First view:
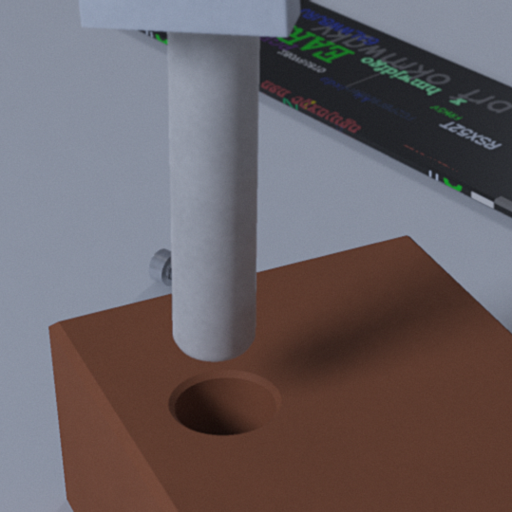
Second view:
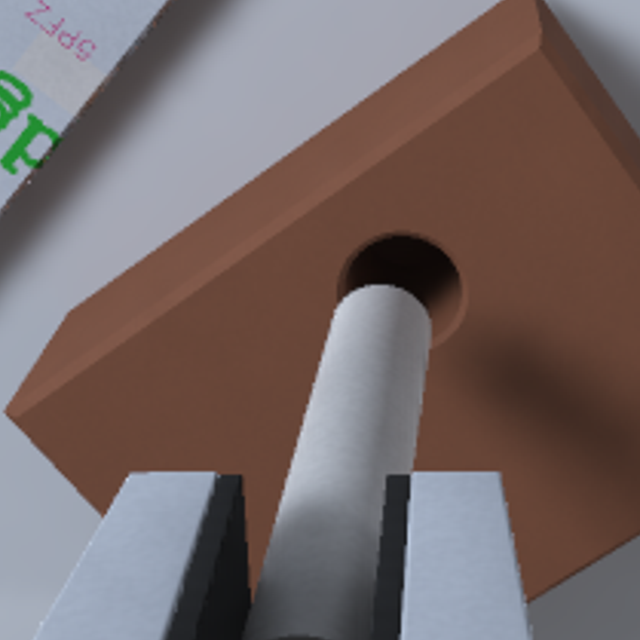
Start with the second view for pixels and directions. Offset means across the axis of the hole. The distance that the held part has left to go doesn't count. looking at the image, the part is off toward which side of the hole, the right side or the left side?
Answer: the left side
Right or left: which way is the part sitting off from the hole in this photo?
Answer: left
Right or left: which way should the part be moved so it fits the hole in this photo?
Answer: right
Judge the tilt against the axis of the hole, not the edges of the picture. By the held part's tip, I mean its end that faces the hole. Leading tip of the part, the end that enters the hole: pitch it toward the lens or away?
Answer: Away
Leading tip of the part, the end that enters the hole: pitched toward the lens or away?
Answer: Toward the lens
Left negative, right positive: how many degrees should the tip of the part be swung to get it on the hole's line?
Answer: -2°
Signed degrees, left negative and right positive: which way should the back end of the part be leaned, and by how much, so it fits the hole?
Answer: +2°
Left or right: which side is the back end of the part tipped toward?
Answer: Left
